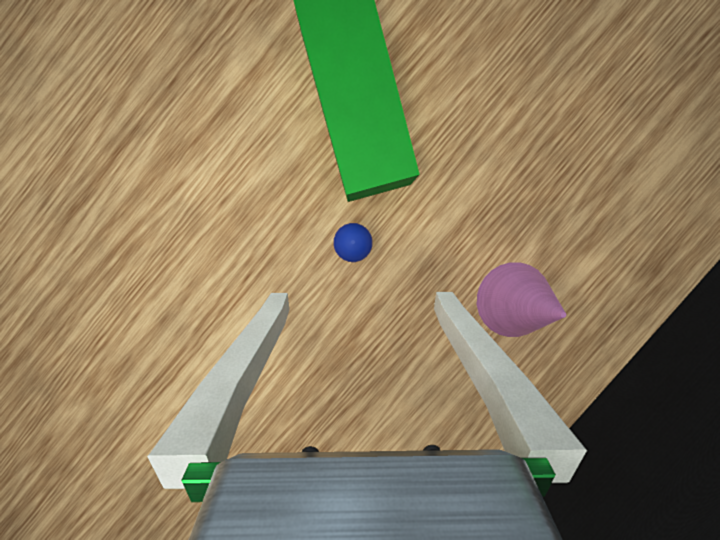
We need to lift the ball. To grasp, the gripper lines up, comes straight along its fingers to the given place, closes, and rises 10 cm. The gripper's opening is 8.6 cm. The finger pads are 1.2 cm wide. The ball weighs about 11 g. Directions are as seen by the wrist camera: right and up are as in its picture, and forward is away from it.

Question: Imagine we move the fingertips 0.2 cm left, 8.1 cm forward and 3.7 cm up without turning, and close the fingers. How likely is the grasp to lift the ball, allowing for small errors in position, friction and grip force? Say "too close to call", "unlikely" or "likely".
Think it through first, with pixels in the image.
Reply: Open fingertips: (307, 247) and (409, 247)
Their height above the table: 1.7 cm
Way in: clear.
The fingers overlap it by 1.4 cm from their tips.
Width at the pads: 3.2 cm
Once gripped, the pads press on it about 10° from head-on.
Weight: about 11 g
Center of mass: (353, 242)
The pads can hold that.
Answer: likely
